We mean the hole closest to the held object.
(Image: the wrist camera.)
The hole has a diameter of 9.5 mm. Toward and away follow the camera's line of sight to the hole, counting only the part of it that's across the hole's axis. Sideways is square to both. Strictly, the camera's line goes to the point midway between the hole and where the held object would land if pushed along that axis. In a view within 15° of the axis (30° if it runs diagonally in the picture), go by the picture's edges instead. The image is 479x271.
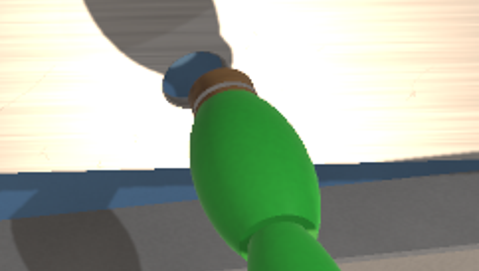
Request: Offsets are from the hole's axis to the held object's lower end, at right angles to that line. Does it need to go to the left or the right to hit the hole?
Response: left
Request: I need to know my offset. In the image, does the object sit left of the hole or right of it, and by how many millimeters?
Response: Right of it, 2.1 mm
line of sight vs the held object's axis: 42°
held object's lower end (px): (219, 91)
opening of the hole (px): (195, 80)
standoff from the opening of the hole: 3.3 mm
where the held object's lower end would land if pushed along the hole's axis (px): (212, 79)
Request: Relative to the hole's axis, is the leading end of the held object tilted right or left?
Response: right
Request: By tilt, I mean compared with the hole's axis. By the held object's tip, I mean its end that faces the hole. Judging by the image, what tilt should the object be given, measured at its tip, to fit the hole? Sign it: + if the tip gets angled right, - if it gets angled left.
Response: -7°
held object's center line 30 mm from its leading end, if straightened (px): (305, 227)
